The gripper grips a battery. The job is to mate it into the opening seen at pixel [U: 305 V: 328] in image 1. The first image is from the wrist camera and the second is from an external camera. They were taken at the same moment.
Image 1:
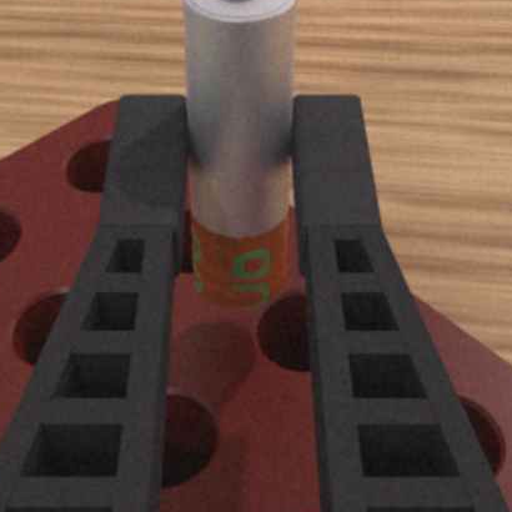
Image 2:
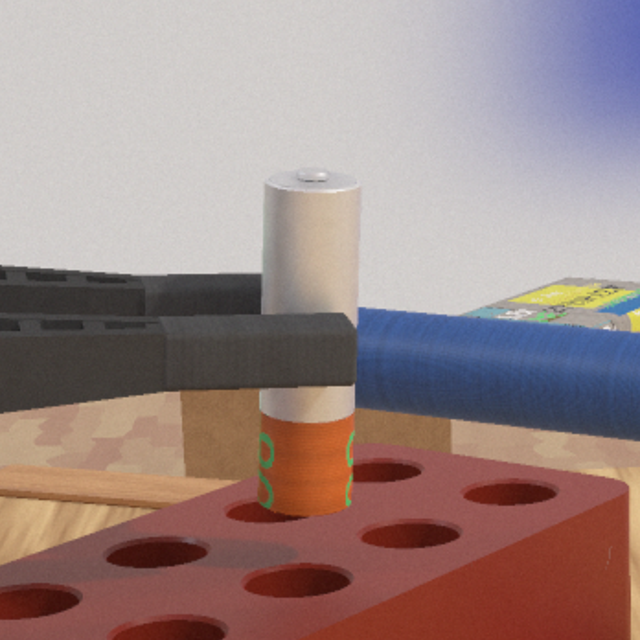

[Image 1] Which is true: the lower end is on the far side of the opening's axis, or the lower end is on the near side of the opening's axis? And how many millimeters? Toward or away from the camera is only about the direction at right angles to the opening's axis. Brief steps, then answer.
Image 1: lower end at (239, 277), opening at (305, 328)
Image 2: lower end at (304, 501), opening at (297, 580)
Let g be the gap along the axis, d the offset away from image 1's camera, and s the offset to the right in image 1
s ≈ -9.4 mm
In image 1 it looks 8.5 mm out along the axis: 0.63 g + 0.78 d + 0.04 s = 8.5
In image 2 it looks 11.9 mm out along the axis: 0.95 g + 0.07 d - 0.29 s = 11.9
Solving: g = 9.4 mm, d = 3.8 mm
Answer: far side, 3.8 mm
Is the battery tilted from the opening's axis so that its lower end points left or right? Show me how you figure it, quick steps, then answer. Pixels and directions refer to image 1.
Lower end at (239, 277)
30 mm back along its center line: (239, 120)
If it were straight, that would be at (220, 128)
The difference has a component of 20.0 px right
At about 7.34 px/mm, that's 20.0 / 7.34 = 2.7 mm
Its upper end leans asin(2.7 / 30) = 5° that way, so its lower end points left
Answer: left
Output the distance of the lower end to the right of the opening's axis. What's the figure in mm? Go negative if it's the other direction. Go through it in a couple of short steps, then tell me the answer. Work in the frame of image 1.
Lower end at (239, 277), opening at (305, 328)
Gap along the axis ≈ 9.3 mm
Pushed straight in, it lands at (244, 315)
Its miss has a component of 58.8 px left
Scale that way ≈ 6.26 px/mm
Offset = 58.8 / 6.26 = 9.4 mm
Answer: -9.4
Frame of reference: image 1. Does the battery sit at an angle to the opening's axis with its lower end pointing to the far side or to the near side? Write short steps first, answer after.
Lower end at (239, 277)
30 mm back along its center line: (239, 120)
If it were straight, that would be at (220, 128)
The difference has a component of 6.7 px to the far side
At about 4.62 px/mm, that's 6.7 / 4.62 = 1.5 mm
Its upper end leans asin(1.5 / 30) = 3° that way, so its lower end points to the near side
Answer: near side
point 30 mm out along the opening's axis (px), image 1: (295, 190)
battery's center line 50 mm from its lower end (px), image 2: (313, 179)
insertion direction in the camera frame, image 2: [0.03, 0.97, 0.24]
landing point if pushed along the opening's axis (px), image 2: (307, 559)
